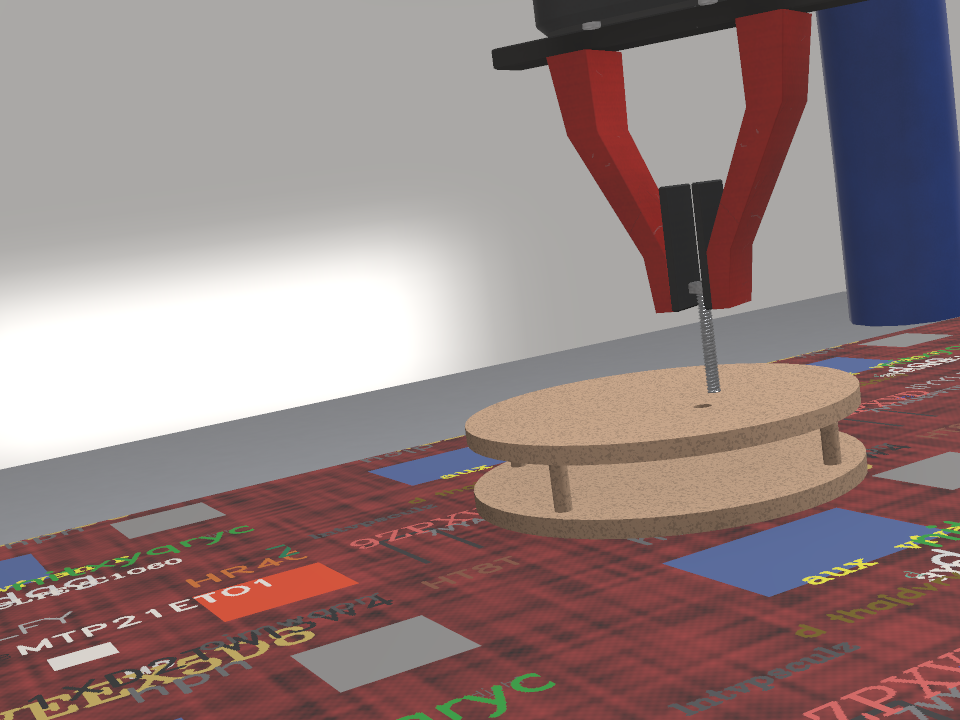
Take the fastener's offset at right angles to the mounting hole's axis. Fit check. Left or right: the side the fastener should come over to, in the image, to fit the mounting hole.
Left

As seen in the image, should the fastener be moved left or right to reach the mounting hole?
Left
